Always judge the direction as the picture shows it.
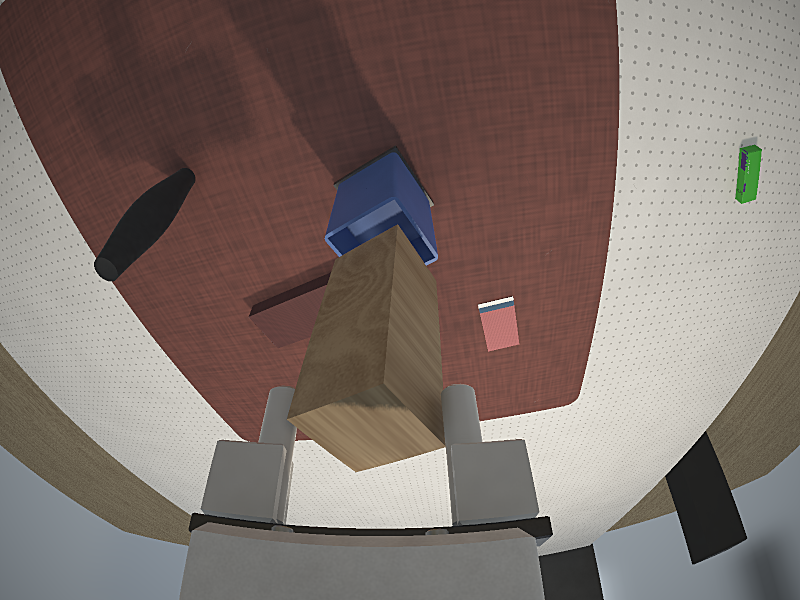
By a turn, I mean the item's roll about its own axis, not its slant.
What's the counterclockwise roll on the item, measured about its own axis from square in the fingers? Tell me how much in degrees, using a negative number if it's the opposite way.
+31
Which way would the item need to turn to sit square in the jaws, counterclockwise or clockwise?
clockwise
